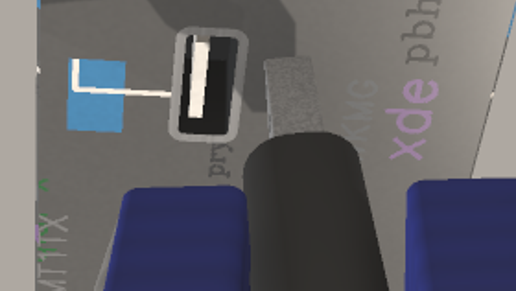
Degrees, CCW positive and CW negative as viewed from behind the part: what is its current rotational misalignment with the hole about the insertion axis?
9°
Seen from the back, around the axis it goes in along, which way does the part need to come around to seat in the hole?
Clockwise
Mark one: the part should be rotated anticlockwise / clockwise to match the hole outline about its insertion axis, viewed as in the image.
clockwise
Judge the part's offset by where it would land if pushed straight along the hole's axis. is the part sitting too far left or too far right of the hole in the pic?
too far right
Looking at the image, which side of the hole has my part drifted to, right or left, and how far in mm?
Right, 8.1 mm
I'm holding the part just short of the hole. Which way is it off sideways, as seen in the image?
Right.
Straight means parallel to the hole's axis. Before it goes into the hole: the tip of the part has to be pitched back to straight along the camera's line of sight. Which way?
Toward the lens
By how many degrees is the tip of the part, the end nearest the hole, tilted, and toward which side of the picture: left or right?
2° to the left
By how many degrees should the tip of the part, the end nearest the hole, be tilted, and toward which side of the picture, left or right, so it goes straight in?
2° to the right
